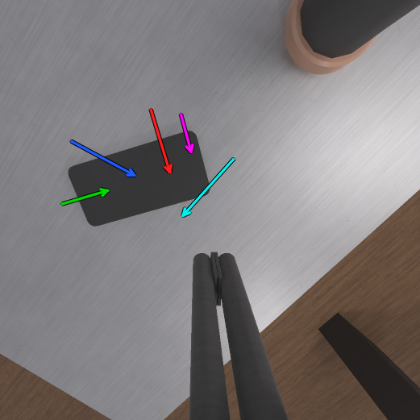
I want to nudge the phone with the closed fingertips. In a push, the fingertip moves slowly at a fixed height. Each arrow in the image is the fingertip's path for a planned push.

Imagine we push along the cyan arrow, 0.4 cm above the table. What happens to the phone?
It slides, and turns clockwise by about 30° (seen from above).
